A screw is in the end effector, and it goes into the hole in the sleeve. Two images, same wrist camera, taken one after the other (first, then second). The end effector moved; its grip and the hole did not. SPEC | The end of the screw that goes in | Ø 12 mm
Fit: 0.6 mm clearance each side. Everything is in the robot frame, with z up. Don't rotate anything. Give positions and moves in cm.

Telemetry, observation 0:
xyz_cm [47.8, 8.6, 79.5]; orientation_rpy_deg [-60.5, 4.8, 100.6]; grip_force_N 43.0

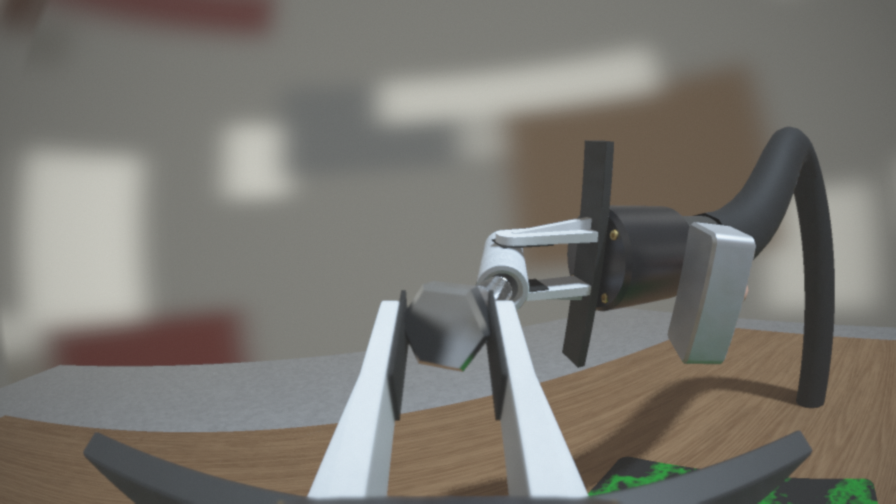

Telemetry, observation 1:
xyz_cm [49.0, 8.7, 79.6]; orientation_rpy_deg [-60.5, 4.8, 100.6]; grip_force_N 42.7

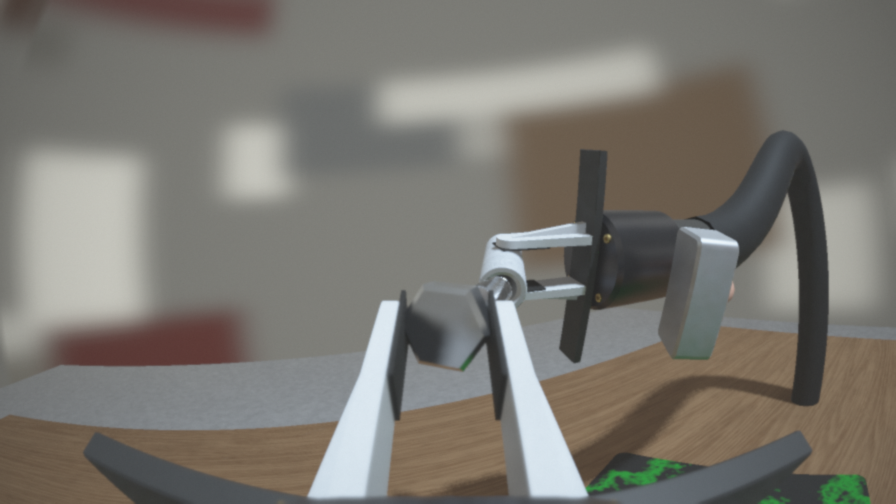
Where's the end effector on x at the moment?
49.0
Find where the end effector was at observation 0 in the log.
[47.8, 8.6, 79.5]
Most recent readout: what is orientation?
[-60.5, 4.8, 100.6]
